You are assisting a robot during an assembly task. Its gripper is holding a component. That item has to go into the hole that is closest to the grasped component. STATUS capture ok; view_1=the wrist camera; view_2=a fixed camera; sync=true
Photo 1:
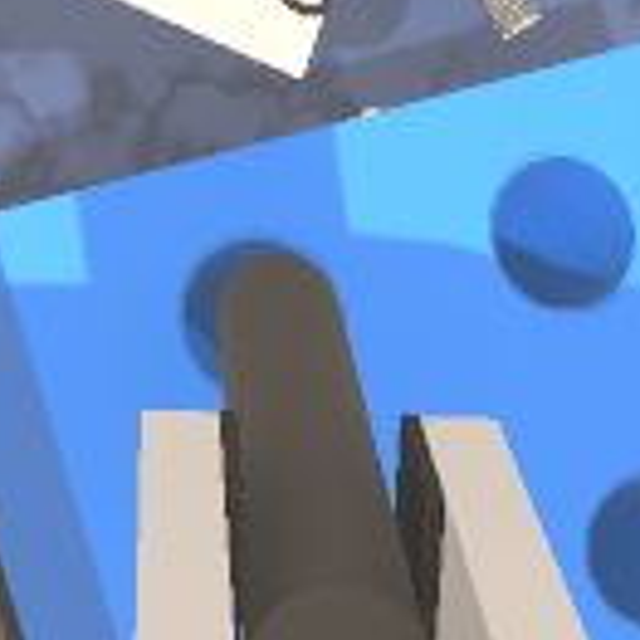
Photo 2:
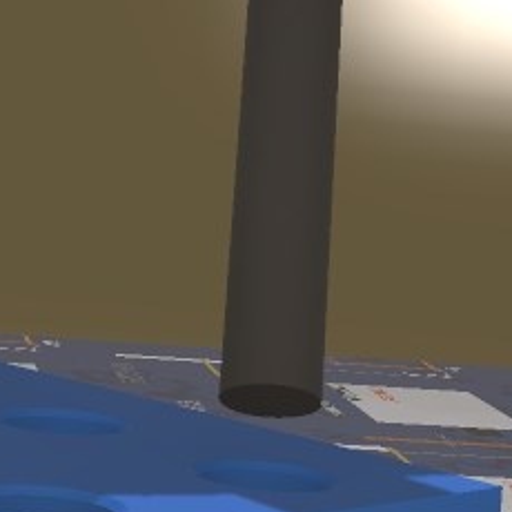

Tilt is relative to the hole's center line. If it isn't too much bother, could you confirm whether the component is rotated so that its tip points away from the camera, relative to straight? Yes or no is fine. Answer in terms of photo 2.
No
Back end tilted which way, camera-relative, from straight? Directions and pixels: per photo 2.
Away from the camera.
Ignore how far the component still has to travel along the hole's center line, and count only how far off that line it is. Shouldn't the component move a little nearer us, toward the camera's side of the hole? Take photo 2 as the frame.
Yes
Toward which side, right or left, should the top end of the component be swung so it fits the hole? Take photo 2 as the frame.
right
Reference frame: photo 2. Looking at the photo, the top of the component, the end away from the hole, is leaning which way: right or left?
left
